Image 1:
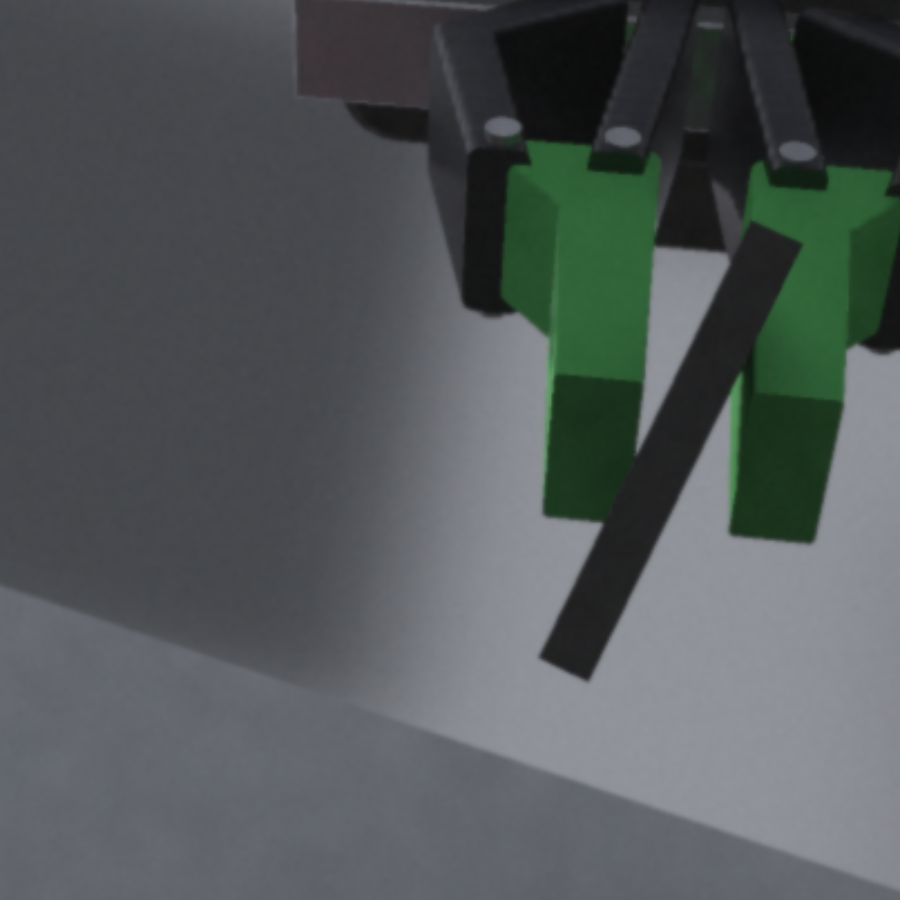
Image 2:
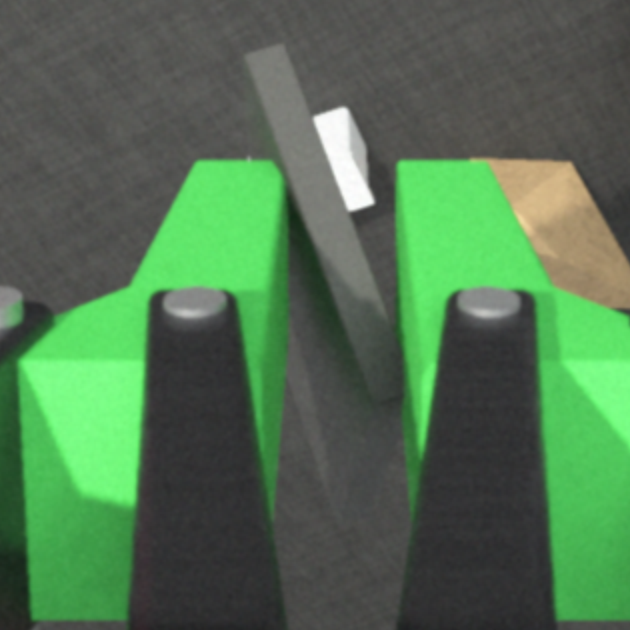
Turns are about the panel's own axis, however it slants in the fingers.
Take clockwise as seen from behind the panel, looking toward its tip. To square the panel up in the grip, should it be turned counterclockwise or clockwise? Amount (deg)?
Clockwise, 20°
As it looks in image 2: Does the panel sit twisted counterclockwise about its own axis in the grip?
Yes
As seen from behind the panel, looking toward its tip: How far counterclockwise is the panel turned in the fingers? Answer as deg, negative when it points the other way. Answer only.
20
